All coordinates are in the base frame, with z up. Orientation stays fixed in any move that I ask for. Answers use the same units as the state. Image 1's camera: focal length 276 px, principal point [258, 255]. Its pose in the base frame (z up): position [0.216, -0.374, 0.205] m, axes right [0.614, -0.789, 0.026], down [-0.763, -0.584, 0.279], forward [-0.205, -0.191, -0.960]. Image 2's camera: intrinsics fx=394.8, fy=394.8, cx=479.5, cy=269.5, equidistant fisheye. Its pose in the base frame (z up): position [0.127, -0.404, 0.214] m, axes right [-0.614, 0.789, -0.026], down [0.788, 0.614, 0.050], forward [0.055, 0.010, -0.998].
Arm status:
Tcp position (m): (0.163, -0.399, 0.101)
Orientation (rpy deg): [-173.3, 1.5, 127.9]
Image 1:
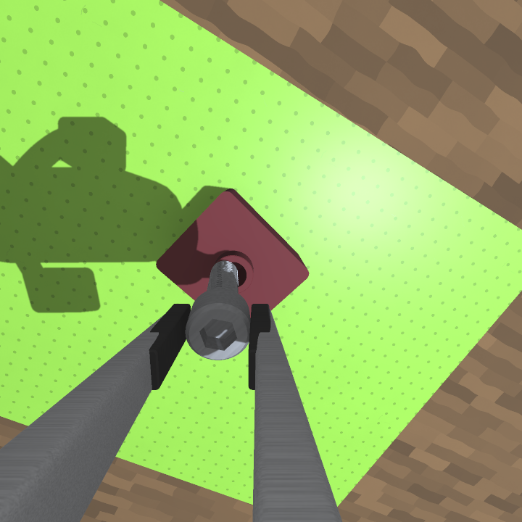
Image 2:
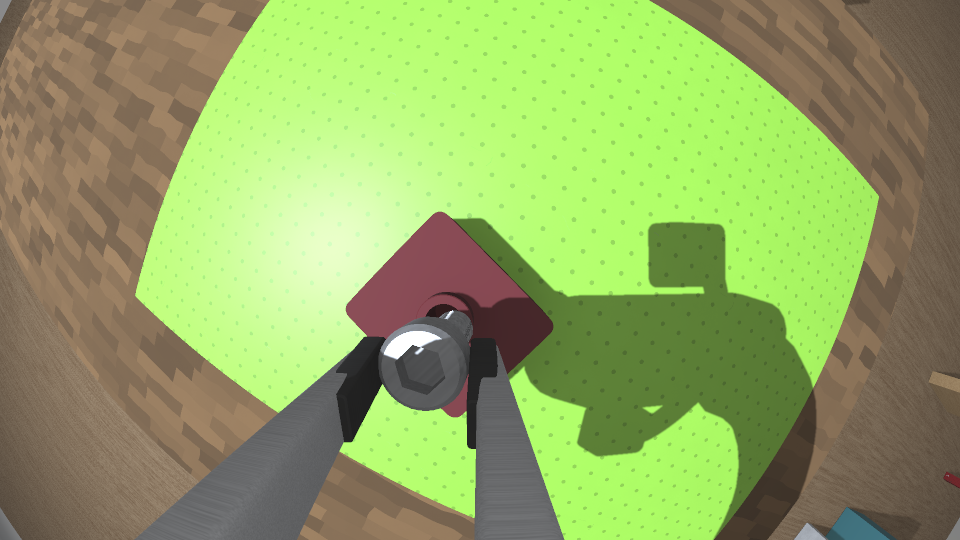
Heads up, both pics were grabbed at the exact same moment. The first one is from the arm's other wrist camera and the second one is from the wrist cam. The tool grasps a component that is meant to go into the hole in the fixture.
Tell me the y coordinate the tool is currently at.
-0.399 m
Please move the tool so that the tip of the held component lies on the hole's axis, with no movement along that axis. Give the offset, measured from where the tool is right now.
(0.001, -0.005, 0.000)
